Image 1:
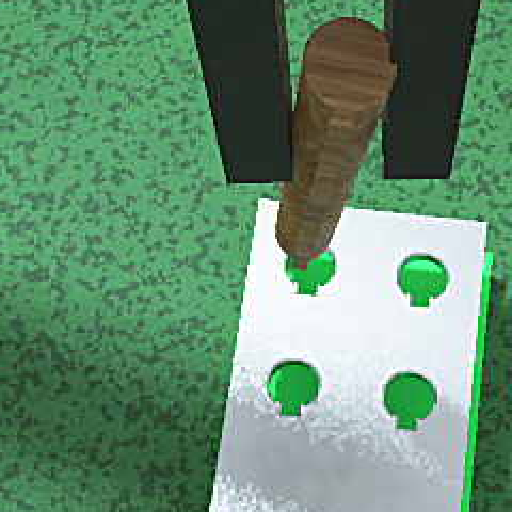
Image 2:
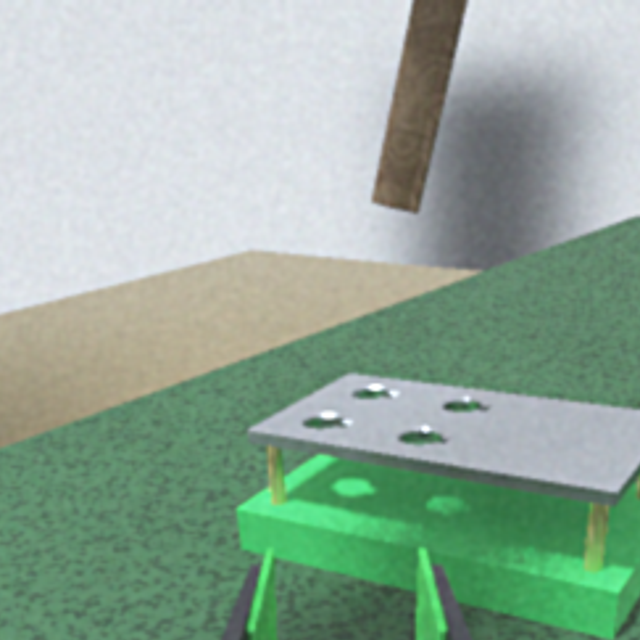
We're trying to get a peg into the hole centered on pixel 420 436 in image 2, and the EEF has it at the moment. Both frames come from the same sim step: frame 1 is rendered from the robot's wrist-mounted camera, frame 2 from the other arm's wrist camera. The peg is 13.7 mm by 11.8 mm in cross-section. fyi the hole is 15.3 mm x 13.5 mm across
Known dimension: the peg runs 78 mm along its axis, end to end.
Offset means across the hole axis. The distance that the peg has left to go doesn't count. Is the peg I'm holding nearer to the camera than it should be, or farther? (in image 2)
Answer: It's farther than it should be.

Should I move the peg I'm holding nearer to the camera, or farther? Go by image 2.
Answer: I should move it nearer.
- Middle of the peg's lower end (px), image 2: (391, 206)
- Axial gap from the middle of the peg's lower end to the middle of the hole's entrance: 62 mm
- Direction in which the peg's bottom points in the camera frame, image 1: [-0.11, 0.03, 0.99]

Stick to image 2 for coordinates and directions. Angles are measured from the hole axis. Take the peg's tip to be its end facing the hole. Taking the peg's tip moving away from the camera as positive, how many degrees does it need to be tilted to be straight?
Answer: 2.0°

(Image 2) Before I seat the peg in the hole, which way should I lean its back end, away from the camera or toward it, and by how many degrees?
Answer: Toward the camera, by 2.0 degrees.
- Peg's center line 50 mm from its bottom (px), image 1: (327, 144)
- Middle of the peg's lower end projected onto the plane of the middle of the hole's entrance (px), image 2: (396, 426)
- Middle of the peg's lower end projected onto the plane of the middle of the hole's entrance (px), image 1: (315, 347)

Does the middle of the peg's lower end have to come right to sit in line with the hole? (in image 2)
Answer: Yes
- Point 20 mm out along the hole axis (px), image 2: (419, 369)
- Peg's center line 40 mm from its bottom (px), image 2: (429, 34)
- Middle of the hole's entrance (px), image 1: (293, 383)
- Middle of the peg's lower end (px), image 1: (303, 232)
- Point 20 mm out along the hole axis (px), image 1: (288, 354)

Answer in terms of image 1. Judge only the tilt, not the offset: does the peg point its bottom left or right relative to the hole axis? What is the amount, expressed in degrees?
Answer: Left, 5.2°

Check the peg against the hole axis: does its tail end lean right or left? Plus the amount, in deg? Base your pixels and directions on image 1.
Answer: Right, 5.2°
